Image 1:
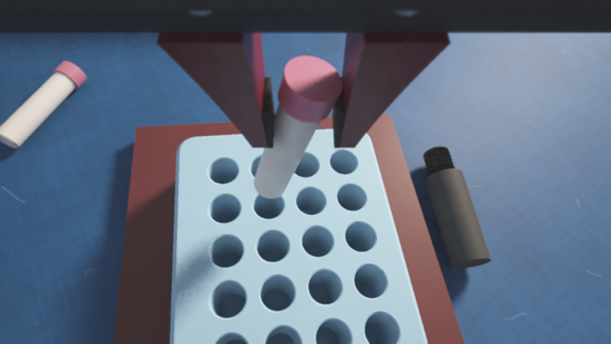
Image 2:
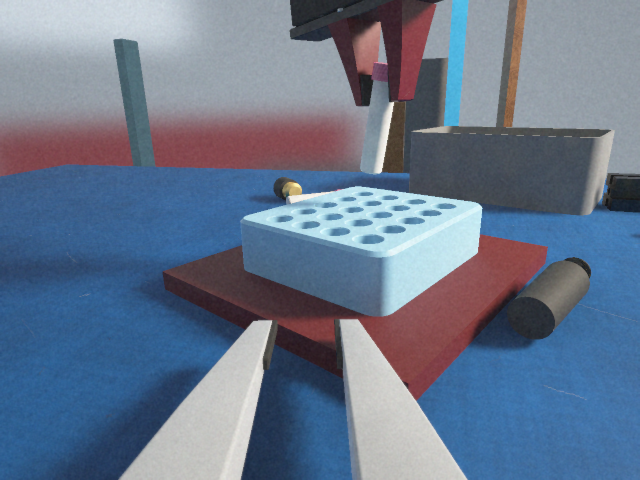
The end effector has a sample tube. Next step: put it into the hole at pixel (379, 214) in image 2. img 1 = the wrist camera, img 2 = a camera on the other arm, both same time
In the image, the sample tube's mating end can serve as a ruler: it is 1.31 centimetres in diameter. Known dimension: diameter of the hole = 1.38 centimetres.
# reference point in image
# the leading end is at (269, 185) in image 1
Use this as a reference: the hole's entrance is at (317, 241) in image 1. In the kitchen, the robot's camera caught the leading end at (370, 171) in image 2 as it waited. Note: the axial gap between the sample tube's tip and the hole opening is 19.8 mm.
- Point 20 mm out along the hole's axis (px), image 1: (324, 224)
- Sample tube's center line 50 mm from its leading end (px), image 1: (303, 103)
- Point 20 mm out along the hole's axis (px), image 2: (380, 178)
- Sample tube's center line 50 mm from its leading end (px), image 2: (385, 83)
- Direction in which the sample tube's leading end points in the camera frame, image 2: [-0.11, 0.89, 0.43]
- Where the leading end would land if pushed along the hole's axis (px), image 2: (370, 203)
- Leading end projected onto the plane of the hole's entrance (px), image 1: (269, 205)

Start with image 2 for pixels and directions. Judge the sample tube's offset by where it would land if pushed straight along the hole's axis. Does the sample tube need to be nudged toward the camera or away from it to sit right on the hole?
Toward it

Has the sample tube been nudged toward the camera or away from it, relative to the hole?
Away from it

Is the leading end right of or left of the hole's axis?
Left

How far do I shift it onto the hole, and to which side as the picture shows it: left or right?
5.5 mm to the right

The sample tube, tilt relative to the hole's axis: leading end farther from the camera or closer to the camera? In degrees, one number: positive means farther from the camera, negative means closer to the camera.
7

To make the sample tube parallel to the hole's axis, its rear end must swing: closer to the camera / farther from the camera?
Farther

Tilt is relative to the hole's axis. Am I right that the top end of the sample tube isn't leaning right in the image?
No

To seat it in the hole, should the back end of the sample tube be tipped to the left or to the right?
left

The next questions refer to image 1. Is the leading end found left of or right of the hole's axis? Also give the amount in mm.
Left, 24.0 mm

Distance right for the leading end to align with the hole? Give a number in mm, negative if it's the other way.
24.0
